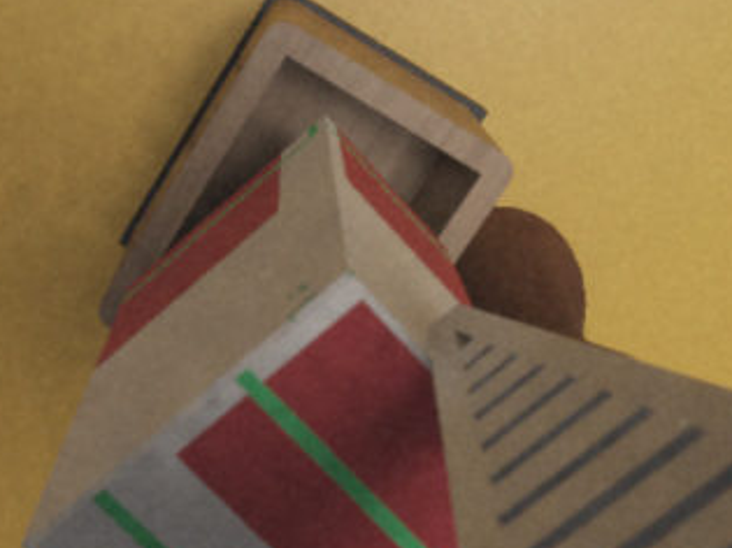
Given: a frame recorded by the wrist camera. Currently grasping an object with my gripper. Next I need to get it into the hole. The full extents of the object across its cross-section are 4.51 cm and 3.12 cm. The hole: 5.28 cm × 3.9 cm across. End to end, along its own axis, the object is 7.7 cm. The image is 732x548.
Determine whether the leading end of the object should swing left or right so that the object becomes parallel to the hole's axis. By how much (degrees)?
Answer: 0 deg
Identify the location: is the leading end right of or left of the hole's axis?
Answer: left
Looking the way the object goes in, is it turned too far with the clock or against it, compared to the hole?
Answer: With it
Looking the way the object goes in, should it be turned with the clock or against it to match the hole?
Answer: Against it
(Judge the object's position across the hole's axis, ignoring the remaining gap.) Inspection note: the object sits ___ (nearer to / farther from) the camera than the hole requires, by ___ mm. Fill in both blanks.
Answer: Farther from, 3.6 mm
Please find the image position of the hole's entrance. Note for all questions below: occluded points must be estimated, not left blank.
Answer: [302, 243]
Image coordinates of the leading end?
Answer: [286, 265]
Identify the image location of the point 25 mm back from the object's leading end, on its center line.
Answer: [286, 322]
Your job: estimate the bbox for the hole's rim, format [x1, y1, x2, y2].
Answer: [128, 54, 482, 415]
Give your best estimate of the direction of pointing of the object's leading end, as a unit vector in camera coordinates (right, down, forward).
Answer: [0.00, -0.24, 0.97]
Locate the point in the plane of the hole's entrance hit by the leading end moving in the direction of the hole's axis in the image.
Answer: [287, 262]
